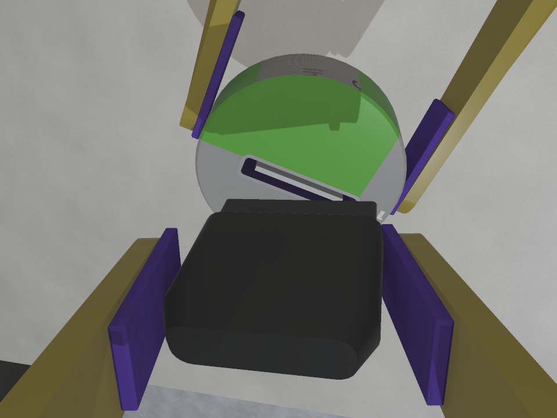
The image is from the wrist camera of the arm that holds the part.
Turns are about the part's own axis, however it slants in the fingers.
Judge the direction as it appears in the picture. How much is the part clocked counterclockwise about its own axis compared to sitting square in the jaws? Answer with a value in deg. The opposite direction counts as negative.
6
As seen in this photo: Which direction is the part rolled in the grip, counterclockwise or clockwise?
Counterclockwise
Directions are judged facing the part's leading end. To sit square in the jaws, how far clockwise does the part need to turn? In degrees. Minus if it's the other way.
-6
